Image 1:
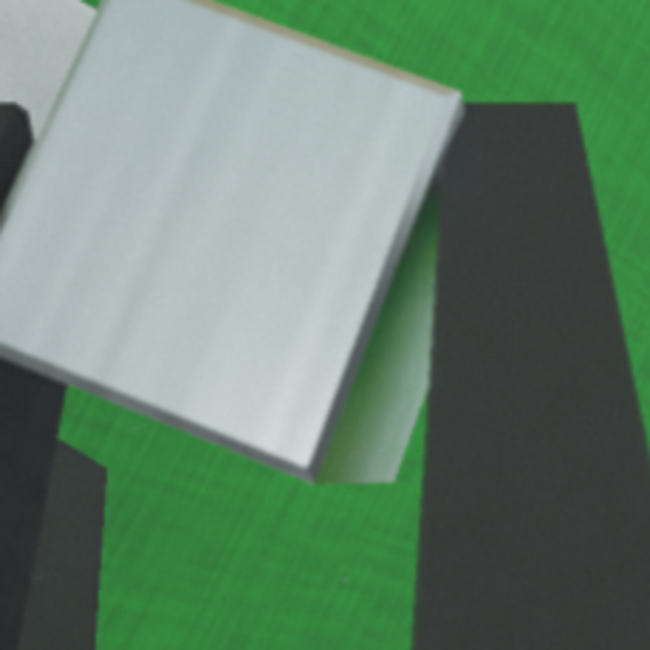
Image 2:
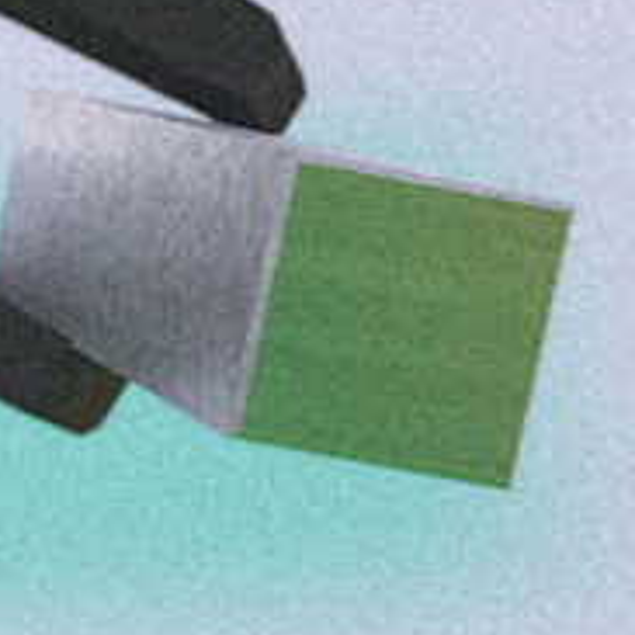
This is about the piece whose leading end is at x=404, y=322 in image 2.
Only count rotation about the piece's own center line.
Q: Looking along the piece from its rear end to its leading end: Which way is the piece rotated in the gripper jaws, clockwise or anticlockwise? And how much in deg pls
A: 20 degrees clockwise

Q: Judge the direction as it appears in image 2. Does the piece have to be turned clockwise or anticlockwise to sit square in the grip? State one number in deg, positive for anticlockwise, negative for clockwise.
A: -20

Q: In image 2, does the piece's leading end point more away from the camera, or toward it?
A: Toward

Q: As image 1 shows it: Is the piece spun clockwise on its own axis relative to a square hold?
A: Yes

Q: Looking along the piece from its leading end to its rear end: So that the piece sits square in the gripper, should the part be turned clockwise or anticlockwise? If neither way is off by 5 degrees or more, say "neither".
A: Clockwise
